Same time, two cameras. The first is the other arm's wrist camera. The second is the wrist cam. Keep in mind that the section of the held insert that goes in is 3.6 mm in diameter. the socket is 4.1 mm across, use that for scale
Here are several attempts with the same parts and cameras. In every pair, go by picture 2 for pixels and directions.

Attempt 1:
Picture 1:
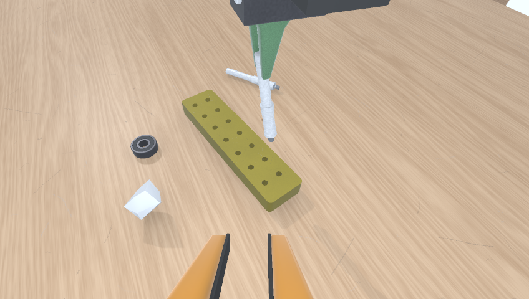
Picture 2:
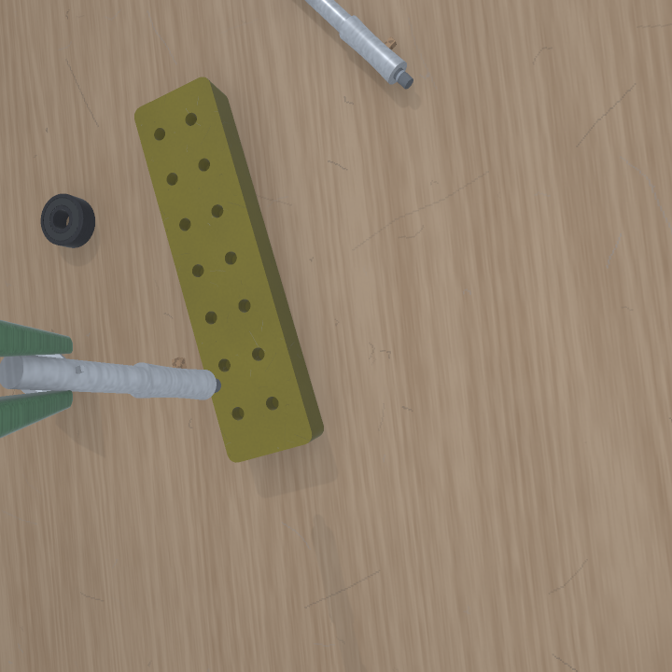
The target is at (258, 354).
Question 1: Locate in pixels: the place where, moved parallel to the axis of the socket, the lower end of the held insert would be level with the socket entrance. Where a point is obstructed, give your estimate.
(259, 377)
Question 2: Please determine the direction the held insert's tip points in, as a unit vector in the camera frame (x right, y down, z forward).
[0.38, 0.13, 0.92]

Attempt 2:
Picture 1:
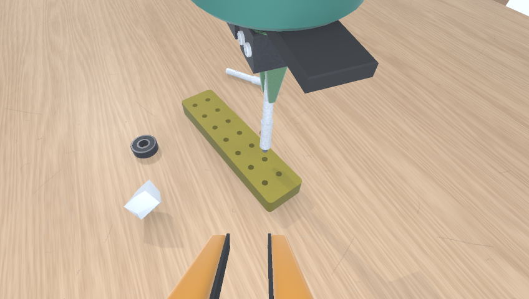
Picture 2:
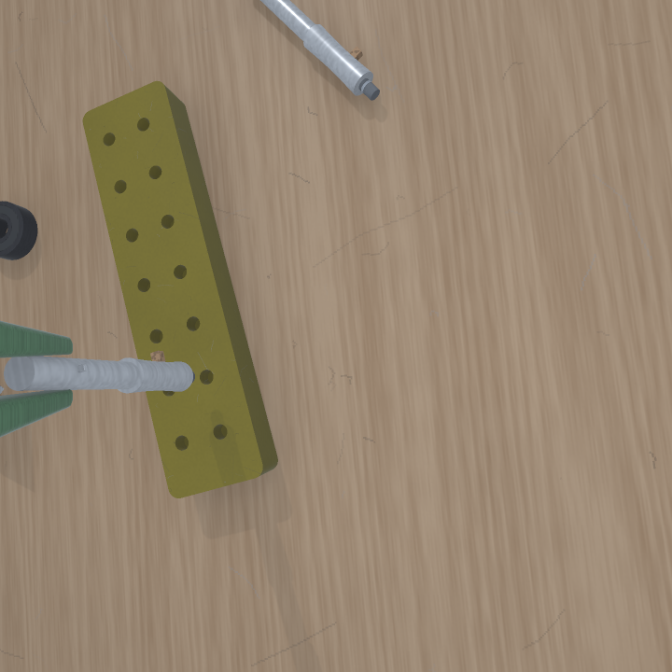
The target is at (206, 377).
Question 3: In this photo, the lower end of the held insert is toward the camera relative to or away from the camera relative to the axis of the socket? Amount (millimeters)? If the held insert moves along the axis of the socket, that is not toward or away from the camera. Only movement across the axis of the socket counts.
Away, 0.2 mm
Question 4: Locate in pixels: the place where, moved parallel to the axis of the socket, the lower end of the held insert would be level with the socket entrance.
(205, 376)
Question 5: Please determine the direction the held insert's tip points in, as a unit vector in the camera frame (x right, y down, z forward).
[0.22, 0.09, 0.97]

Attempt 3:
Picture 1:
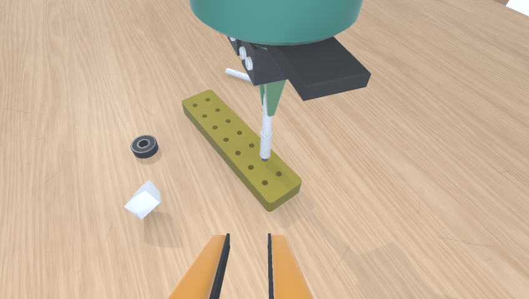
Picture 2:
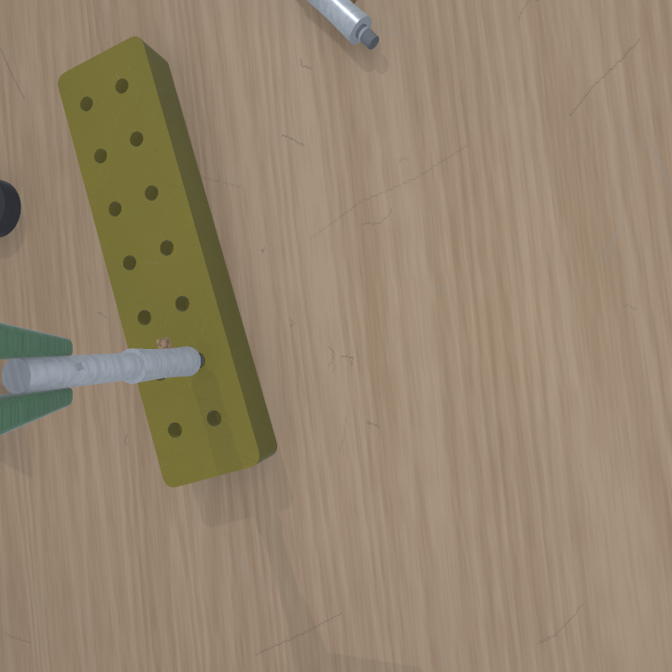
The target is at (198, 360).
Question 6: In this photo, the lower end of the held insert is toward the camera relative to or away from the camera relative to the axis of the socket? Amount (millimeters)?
0.0 mm
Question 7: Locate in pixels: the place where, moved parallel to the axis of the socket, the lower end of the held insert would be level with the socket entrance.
(198, 360)
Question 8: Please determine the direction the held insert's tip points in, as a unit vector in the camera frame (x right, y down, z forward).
[0.27, 0.00, 0.96]

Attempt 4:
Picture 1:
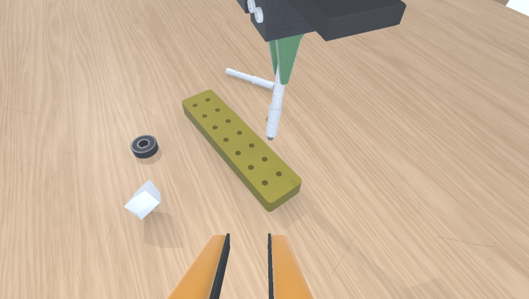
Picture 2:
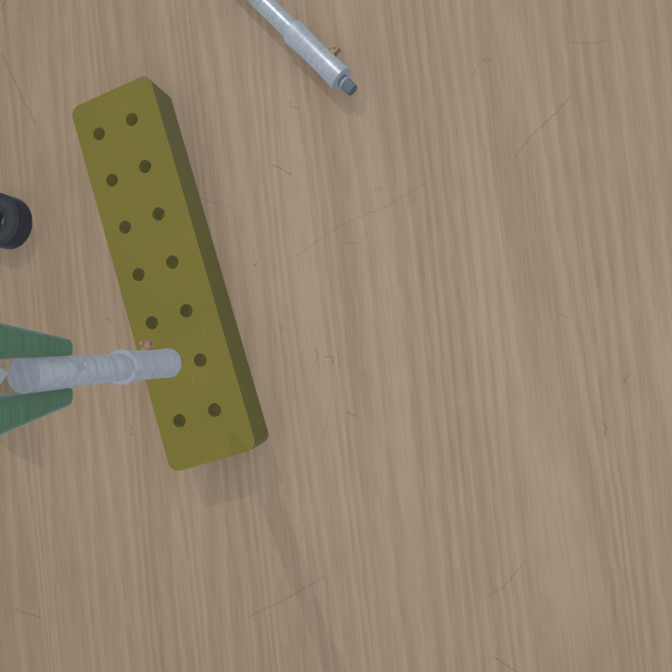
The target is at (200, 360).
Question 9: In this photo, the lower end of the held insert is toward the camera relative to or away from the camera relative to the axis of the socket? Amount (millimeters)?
Toward, 3.1 mm
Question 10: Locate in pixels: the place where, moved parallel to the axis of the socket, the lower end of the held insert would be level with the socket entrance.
(209, 359)
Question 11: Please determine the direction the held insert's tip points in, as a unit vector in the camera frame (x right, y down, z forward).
[0.14, 0.01, 0.99]

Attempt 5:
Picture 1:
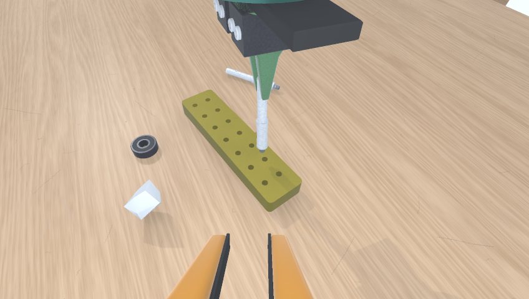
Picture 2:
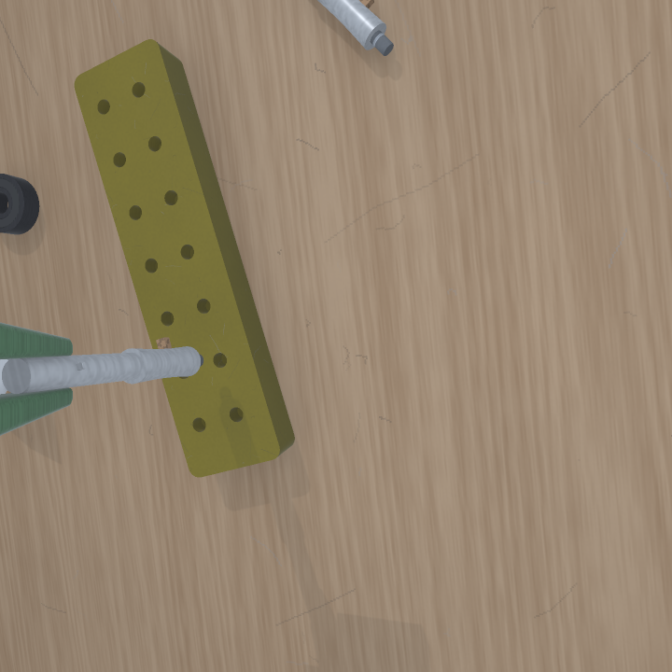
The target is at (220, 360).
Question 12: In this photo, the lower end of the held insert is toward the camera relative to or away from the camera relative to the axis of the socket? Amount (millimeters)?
Away, 1.6 mm
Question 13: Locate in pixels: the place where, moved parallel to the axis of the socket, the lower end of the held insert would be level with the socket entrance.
(213, 356)
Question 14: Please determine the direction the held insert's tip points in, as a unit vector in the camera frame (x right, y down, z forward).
[0.27, 0.00, 0.96]
